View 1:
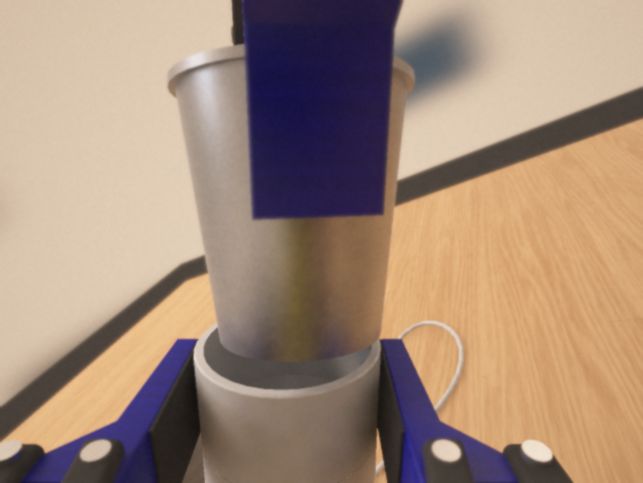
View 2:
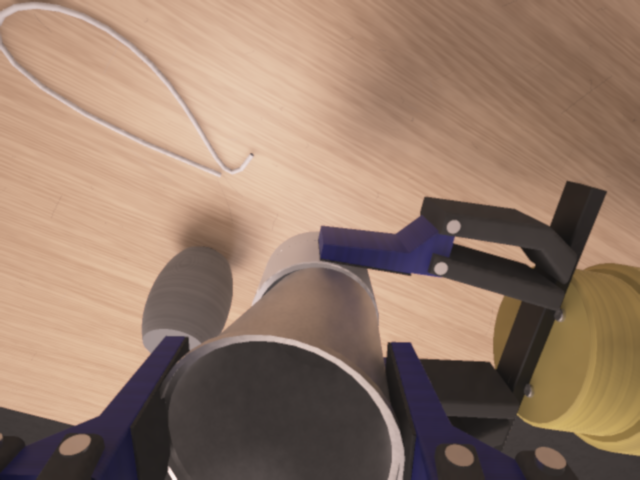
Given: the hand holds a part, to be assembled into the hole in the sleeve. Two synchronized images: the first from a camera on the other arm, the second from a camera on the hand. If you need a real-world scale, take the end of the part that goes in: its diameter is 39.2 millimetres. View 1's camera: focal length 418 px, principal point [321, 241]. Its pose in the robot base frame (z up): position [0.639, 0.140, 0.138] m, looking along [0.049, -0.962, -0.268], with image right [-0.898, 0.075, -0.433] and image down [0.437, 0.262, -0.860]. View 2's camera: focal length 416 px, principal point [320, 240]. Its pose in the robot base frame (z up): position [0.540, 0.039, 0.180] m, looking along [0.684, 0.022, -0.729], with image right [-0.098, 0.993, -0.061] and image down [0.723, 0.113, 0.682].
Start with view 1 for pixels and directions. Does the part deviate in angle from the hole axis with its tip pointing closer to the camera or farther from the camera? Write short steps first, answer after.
If it were straight, the part would be seen about 63° from end-on
It's seen about 72° from end-on
Its tail end leans 72 - 63 = 9° farther from the camera, so its tip points closer to the camera
Final answer: Closer

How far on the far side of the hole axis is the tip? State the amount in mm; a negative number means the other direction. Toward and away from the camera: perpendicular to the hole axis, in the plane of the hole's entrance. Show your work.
View 1: tip at [301, 331], hole at [288, 339]
View 2: tip at [320, 320], hole at [314, 322]
Let g be the gap along the axis, d the offset away from view 1's camera, and s the offset to the right in view 1
s ≈ 3.1 mm
In view 1 it looks 2.0 mm out along the axis: 0.88 g + 0.48 d - 0.01 s = 2.0
In view 2 it looks 2.2 mm across the axis (right is positive): -1.0 d + 0.07 s = 2.2
Solving: g = 3.4 mm, d = -2.0 mm
Final answer: -2.0

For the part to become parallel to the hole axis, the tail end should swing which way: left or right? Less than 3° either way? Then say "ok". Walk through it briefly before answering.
Tip at [301, 331]
20 mm back along its center line: [298, 251]
If it were straight, that would be at [300, 253]
The difference has a component of 1.3 px left
At about 4.18 px/mm, that's 1.3 / 4.18 = 0.3 mm
Its tail end leans asin(0.3 / 20) = 1° that way, so its tip points right
Final answer: ok
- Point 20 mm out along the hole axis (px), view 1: [287, 265]
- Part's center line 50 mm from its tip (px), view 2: [283, 420]
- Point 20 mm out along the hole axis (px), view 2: [312, 354]
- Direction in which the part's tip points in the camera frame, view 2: [0.18, -0.29, 0.94]
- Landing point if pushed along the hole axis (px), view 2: [320, 315]
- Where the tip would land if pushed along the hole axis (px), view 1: [301, 343]
